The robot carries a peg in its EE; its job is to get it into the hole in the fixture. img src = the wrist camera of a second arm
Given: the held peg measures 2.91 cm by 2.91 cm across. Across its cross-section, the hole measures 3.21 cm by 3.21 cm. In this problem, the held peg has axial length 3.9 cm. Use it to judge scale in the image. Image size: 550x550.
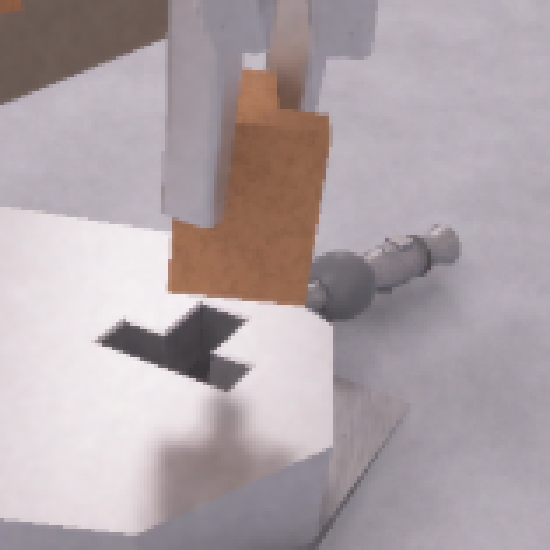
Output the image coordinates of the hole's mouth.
(195, 336)
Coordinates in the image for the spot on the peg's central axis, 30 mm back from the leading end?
(250, 139)
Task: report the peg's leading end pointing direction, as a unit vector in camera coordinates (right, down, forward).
[-0.20, 0.79, 0.58]
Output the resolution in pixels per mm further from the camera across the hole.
2.2
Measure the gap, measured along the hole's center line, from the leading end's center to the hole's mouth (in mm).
21.1 mm
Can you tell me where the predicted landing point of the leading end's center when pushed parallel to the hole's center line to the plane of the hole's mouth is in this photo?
(225, 347)
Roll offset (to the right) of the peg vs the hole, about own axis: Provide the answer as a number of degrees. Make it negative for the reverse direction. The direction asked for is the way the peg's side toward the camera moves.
27
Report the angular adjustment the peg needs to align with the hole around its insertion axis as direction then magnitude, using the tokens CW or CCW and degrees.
CW 27
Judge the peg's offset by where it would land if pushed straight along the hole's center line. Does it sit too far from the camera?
No.
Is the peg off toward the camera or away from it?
toward
